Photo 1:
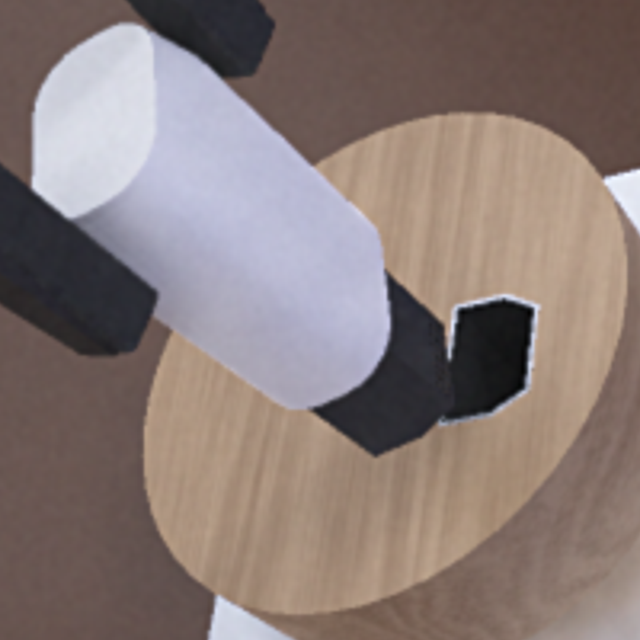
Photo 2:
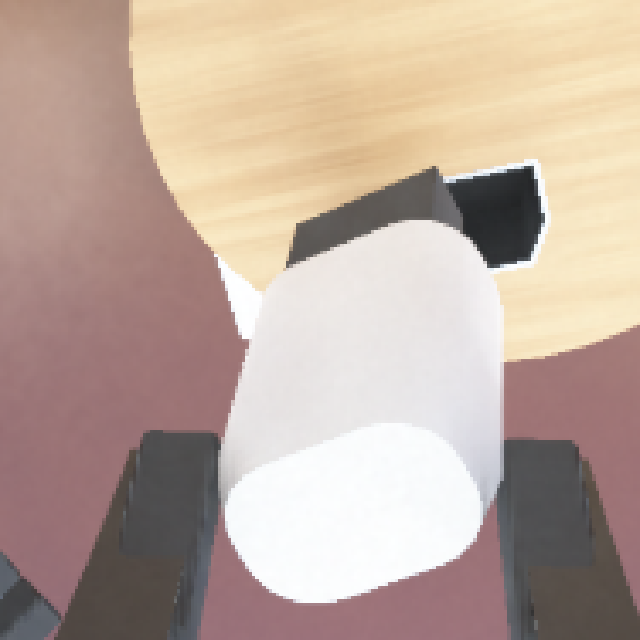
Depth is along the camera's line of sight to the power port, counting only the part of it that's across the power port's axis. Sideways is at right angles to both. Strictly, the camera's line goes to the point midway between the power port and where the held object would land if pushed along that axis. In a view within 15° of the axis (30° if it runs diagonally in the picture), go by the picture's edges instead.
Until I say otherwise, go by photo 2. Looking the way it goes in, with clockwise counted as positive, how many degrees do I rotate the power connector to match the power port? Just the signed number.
+13

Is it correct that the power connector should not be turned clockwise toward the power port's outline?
No

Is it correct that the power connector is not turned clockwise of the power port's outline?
Yes

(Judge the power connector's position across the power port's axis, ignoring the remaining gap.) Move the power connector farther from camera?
Yes

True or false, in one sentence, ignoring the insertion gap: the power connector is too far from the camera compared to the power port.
False, it is not too far from the camera.

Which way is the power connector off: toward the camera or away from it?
Toward the camera, 3.1 mm.

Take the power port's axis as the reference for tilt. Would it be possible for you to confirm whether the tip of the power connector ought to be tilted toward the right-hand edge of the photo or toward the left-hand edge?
It ought to be tilted toward the left-hand edge.

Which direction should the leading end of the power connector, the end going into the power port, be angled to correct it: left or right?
left

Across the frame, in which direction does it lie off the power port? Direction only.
left
